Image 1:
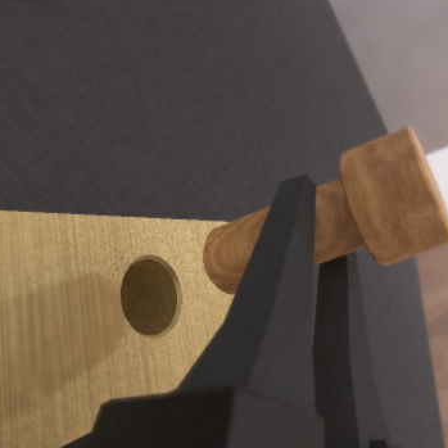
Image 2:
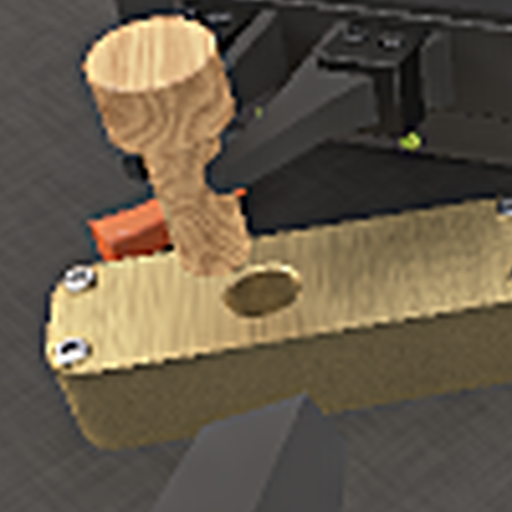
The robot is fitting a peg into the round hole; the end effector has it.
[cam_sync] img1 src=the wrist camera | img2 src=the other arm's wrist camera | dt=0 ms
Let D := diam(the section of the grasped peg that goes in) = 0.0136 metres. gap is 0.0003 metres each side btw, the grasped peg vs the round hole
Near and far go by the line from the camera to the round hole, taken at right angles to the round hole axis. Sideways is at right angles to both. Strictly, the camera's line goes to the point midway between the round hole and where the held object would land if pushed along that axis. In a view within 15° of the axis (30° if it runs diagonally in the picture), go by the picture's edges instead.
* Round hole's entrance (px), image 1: (153, 294)
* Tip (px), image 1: (218, 262)
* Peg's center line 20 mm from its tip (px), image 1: (305, 229)
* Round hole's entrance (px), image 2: (262, 290)
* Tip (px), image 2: (217, 260)
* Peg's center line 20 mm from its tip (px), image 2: (190, 176)
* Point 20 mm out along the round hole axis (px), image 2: (238, 210)
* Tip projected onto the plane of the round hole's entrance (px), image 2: (231, 303)
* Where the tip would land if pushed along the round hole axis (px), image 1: (173, 279)
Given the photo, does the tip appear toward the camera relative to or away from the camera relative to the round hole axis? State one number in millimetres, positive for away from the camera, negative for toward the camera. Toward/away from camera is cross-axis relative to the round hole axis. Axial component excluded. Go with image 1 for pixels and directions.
6
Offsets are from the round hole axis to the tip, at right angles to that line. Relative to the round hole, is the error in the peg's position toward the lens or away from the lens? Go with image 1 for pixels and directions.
Away from the lens
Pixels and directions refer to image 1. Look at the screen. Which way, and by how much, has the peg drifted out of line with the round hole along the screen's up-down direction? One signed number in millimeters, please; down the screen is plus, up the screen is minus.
-1 mm
